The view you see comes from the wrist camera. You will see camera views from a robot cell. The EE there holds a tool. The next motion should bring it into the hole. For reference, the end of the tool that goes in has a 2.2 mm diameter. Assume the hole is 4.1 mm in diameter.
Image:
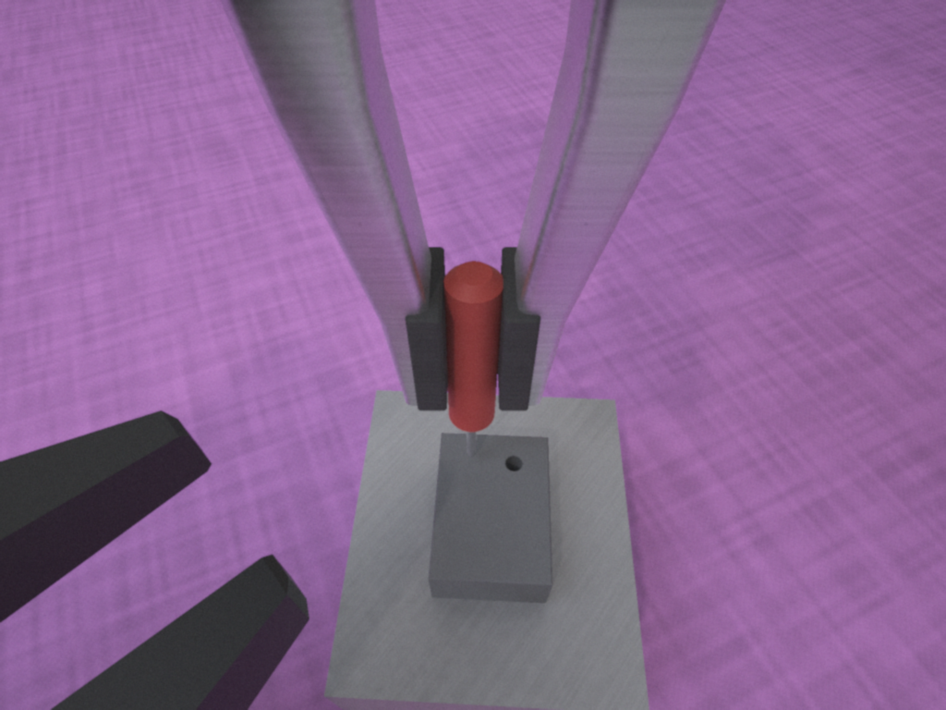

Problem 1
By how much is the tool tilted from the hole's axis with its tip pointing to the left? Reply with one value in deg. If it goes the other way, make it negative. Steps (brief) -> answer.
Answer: Tip at (470, 457)
50 mm back along its center line: (473, 311)
If it were straight, that would be at (470, 323)
The difference has a component of 2.3 px to the right
At about 5.79 px/mm, that's 2.3 / 5.79 = 0.4 mm
Its upper end leans asin(0.4 / 50) = 0° that way
So: 0
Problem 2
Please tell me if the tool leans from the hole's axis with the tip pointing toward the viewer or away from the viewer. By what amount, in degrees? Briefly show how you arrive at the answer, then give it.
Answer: If it were straight, the tool would be seen about 27° from end-on
It's seen about 30° from end-on
Its upper end leans 30 - 27 = 3° away from the viewer, so its tip points toward the viewer
So: 3° toward
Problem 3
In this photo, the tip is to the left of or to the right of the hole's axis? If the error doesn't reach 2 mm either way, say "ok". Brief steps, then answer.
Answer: Tip at (470, 457), hole at (513, 463)
Gap along the axis ≈ 1.5 mm
Pushed straight in, it lands at (470, 460)
Its miss has a component of 43.1 px to the left
Scale that way ≈ 4.17 px/mm
Offset = 43.1 / 4.17 = 10.3 mm
So: Left
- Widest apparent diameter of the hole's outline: 17 px
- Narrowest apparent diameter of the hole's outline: 15 px
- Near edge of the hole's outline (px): (513, 470)
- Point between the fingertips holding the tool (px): (472, 375)
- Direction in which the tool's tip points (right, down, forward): [-0.01, 0.64, 0.77]
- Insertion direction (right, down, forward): [0.00, 0.60, 0.80]
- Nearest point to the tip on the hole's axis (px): (514, 460)
